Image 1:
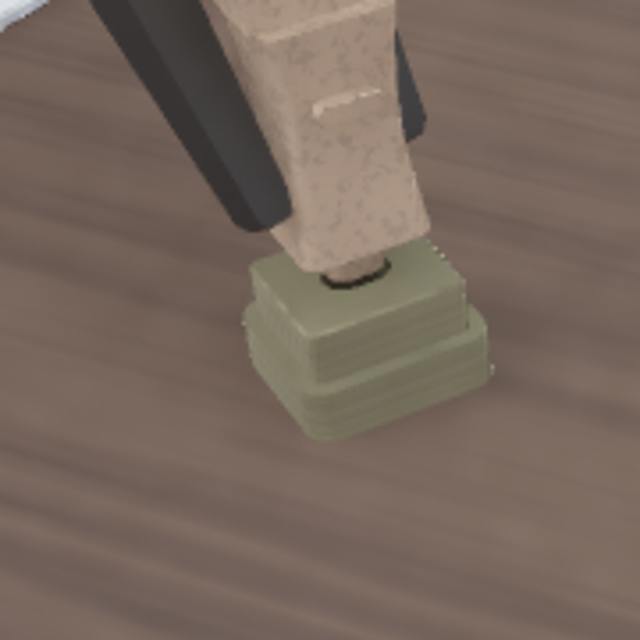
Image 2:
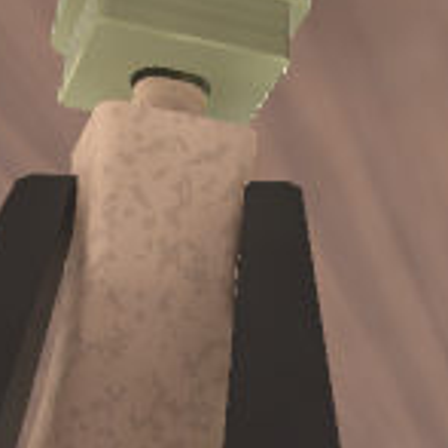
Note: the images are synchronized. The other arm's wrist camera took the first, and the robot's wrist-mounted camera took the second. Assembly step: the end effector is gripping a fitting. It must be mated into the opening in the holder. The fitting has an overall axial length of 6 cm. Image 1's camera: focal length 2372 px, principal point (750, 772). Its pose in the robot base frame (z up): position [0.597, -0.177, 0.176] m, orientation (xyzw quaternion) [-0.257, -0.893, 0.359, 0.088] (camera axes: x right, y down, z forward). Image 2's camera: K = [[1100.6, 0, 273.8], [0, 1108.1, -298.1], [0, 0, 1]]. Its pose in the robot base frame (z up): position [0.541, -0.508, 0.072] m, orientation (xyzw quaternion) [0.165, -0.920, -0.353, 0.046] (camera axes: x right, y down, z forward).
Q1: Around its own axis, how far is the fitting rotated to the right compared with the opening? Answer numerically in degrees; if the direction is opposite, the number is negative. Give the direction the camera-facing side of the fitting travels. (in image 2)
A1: 0

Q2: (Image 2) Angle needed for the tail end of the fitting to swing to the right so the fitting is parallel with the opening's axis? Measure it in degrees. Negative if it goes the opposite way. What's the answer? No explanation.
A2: 0

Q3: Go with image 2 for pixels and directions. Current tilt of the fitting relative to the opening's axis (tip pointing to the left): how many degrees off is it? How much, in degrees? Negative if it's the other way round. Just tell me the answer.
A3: 0

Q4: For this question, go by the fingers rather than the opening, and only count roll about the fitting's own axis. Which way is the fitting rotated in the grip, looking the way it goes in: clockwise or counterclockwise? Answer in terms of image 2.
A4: clockwise

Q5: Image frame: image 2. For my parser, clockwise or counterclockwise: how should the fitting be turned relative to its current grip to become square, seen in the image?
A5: counterclockwise

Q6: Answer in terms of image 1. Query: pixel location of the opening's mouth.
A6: (355, 271)

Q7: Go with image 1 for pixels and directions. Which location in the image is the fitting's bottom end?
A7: (354, 266)

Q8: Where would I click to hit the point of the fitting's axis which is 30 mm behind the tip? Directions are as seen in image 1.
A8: (313, 33)

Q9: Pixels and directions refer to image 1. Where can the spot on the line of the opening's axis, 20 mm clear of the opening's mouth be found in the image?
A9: (328, 121)

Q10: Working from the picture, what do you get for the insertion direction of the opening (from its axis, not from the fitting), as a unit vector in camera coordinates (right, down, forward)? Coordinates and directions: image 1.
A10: [0.03, 0.69, 0.73]

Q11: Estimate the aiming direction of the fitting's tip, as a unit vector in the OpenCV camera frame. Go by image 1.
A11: [0.03, 0.69, 0.73]

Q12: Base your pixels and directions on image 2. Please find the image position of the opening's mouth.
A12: (170, 84)

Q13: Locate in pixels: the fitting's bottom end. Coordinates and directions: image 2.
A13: (169, 91)

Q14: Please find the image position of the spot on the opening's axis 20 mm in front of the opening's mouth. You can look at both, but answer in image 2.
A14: (147, 291)

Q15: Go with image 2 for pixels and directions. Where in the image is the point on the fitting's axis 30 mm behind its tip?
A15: (132, 430)

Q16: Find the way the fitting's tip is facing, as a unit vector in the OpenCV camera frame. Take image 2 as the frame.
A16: [0.03, -0.66, 0.75]

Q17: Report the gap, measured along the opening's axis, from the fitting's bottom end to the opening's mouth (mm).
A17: 1 mm

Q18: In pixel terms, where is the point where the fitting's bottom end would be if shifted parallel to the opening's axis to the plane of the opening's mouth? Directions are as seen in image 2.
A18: (170, 84)

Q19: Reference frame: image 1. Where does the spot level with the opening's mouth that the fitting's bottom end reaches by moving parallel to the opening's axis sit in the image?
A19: (355, 271)
